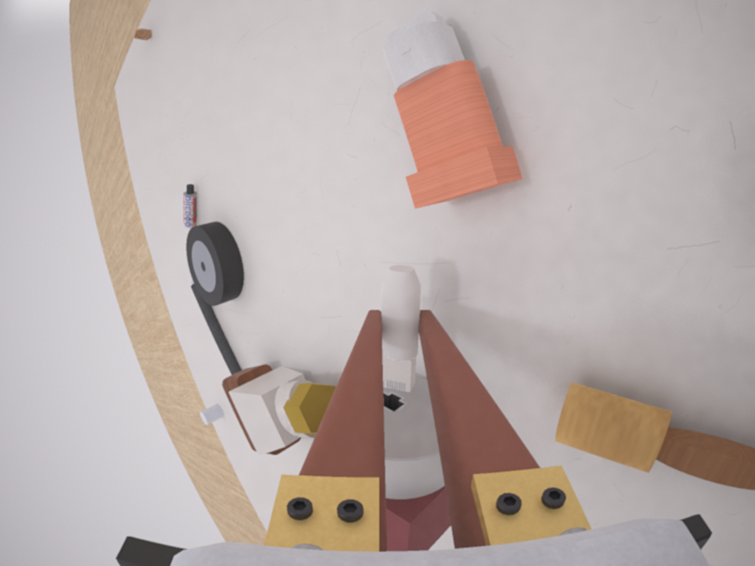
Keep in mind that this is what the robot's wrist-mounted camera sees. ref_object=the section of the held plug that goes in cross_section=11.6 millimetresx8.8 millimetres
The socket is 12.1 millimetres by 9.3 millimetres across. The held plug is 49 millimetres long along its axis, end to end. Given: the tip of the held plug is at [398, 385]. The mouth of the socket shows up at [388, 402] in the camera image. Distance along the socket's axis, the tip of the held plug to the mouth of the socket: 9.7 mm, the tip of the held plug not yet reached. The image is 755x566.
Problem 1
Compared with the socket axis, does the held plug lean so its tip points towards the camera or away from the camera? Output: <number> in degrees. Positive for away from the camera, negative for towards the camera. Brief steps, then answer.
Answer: If it were straight, the held plug would be seen about 54° from end-on
It's seen about 56° from end-on
Its rear end leans 56 - 54 = 2° away from the camera, so its tip points towards the camera
So: -2
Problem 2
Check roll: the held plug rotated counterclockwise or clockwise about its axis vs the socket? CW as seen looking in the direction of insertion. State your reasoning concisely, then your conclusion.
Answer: Across its tip, its midline runs from [385, 382] to [412, 388]
Matched to the socket, that would run from [387, 380] to [410, 390]
So it's rolled about 20° counterclockwise
So: counterclockwise
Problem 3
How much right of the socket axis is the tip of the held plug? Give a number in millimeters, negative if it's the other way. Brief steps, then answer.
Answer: Tip at [398, 385], socket at [388, 402]
Gap along the axis ≈ 9.7 mm
Pushed straight in, it lands at [397, 404]
Its miss has a component of 9.7 px right
Scale that way ≈ 2.41 px/mm
Offset = 9.7 / 2.41 = 4.0 mm
So: 4.0
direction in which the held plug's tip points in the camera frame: [0.00, 0.94, 0.34]
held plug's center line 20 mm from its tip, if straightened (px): [400, 342]
